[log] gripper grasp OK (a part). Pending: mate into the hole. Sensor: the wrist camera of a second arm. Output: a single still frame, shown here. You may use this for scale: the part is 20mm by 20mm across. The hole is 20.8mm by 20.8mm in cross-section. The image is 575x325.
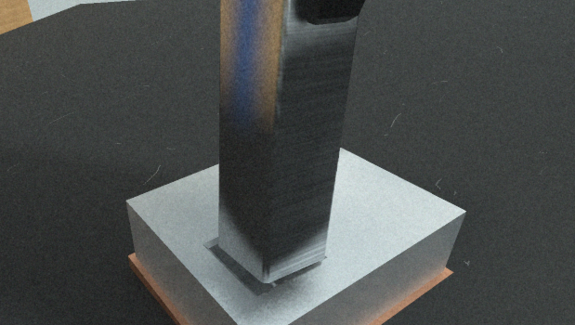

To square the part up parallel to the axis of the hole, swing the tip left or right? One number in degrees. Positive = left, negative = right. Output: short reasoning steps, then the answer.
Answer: Tip at (270, 250)
50 mm back along its center line: (285, 47)
If it were straight, that would be at (281, 56)
The difference has a component of 3.0 px right
At about 5.14 px/mm, that's 3.0 / 5.14 = 0.6 mm
Its back end leans asin(0.6 / 50) = 1° that way, so its tip points left
So: -1
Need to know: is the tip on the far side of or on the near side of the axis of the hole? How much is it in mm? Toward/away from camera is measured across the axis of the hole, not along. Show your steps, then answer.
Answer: Tip at (270, 250), hole at (263, 250)
Gap along the axis ≈ 2.2 mm
Pushed straight in, it lands at (269, 256)
Its miss has a component of 5.4 px to the near side
Scale that way ≈ 2.65 px/mm
Offset = 5.4 / 2.65 = 2.0 mm
So: Near side, 2.0 mm
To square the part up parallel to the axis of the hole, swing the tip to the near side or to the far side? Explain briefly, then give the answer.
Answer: Tip at (270, 250)
50 mm back along its center line: (285, 47)
If it were straight, that would be at (281, 56)
The difference has a component of 12.3 px to the far side
At about 1.63 px/mm, that's 12.3 / 1.63 = 7.5 mm
Its back end leans asin(7.5 / 50) = 9° that way, so its tip points to the near side
So: Far side
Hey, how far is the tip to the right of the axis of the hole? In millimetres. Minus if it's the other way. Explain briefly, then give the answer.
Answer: Tip at (270, 250), hole at (263, 250)
Gap along the axis ≈ 2.2 mm
Pushed straight in, it lands at (269, 256)
Its miss has a component of 6.9 px right
Scale that way ≈ 3.89 px/mm
Offset = 6.9 / 3.89 = 1.8 mm
So: 1.8
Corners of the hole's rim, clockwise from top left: (208, 245), (267, 216), (320, 256), (257, 293)
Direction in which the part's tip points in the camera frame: [0.01, 0.89, 0.45]
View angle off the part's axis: 56°
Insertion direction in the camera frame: [0.05, 0.82, 0.57]
